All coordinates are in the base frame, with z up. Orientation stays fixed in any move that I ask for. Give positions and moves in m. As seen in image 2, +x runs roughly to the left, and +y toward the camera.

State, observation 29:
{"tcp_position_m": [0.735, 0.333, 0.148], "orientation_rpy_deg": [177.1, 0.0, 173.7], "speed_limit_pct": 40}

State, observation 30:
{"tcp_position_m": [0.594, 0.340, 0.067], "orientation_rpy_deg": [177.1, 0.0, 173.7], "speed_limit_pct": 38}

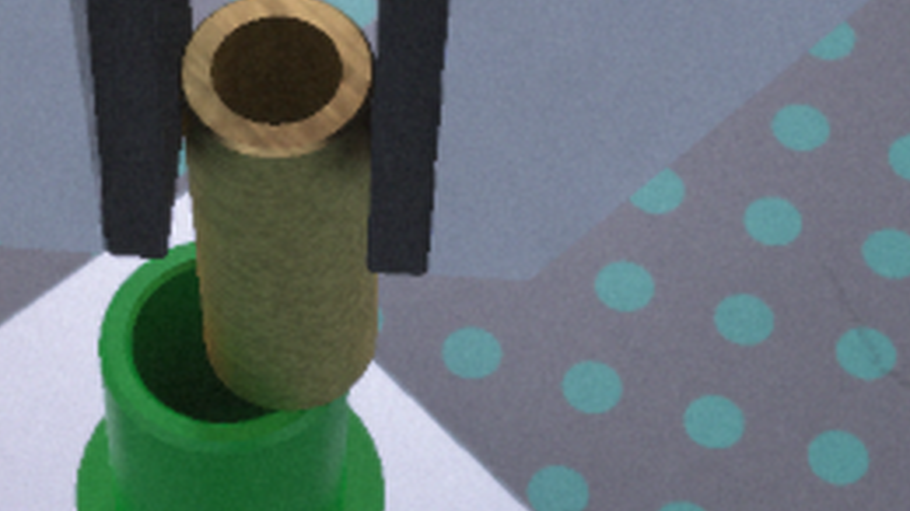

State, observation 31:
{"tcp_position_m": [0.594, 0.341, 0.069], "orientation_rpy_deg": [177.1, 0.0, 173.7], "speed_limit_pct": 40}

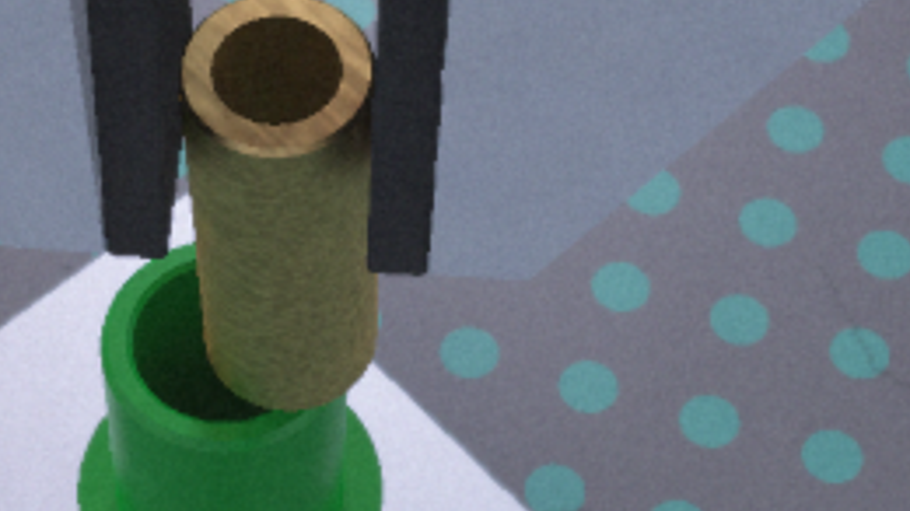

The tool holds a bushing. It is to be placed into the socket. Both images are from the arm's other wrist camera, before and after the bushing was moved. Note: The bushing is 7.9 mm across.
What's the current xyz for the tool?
[0.594, 0.341, 0.069]
